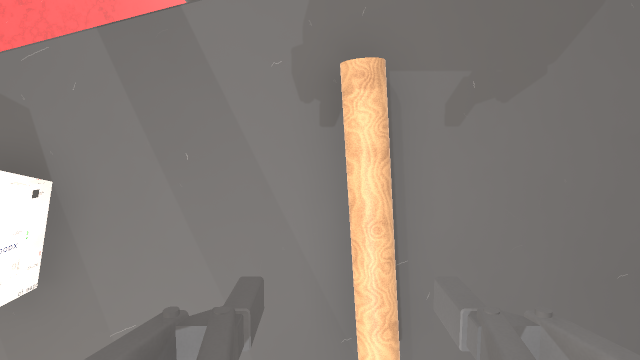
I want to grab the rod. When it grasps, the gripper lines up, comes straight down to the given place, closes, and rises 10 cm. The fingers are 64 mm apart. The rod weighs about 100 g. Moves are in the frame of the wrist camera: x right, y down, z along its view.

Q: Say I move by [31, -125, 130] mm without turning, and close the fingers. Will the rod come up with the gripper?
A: Yes

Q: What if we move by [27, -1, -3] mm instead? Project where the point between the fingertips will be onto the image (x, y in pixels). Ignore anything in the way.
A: [423, 293]

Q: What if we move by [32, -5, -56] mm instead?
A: [505, 345]

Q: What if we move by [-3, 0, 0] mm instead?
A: [340, 293]

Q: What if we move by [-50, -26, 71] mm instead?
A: [250, 210]

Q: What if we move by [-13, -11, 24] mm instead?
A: [314, 253]

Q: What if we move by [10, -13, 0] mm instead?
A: [375, 260]
